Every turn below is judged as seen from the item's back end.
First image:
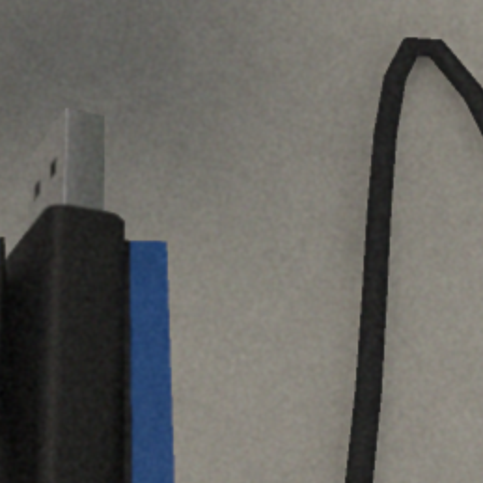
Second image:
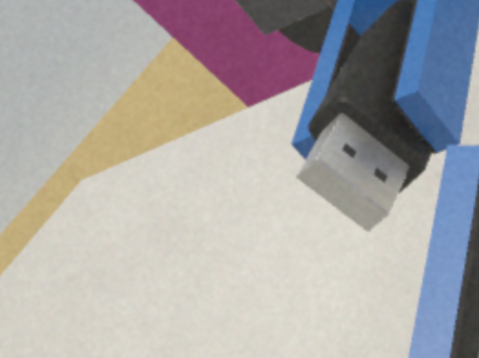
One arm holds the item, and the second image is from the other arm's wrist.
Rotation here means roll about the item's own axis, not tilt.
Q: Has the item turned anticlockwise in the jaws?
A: no
